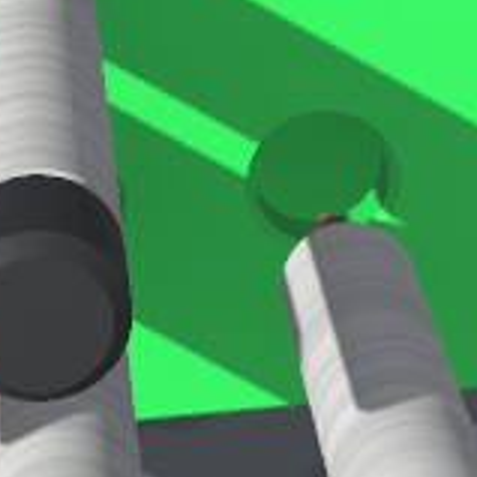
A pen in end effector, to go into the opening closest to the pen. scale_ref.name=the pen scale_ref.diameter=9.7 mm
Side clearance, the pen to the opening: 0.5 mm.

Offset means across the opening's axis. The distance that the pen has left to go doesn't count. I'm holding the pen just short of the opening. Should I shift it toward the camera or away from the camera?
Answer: I should shift it toward the camera.
